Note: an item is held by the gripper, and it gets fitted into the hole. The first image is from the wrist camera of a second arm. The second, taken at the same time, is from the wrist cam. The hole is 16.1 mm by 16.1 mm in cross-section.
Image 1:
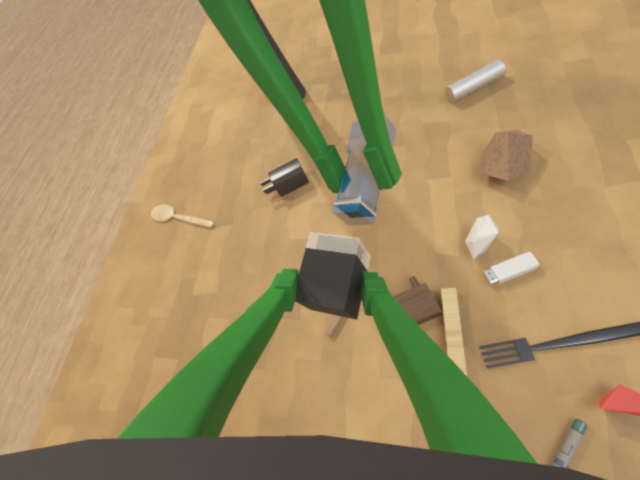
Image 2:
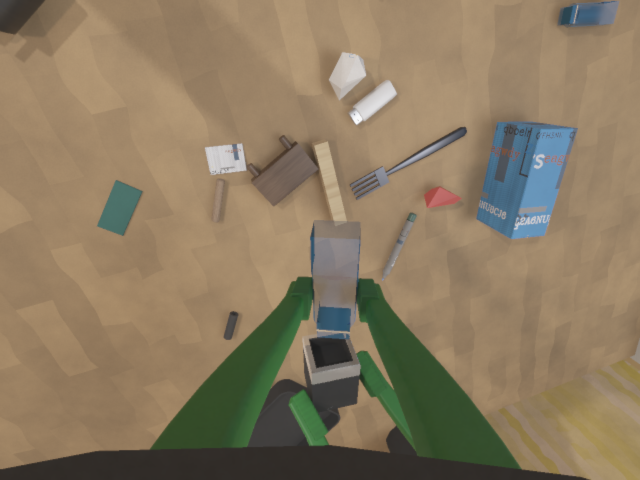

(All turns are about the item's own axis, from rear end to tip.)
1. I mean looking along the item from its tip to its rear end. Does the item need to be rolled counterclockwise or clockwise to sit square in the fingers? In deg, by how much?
Clockwise, 3 deg

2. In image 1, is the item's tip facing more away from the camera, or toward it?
Toward

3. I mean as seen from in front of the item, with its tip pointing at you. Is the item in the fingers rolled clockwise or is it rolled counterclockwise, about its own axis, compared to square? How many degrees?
Counterclockwise, 3 deg
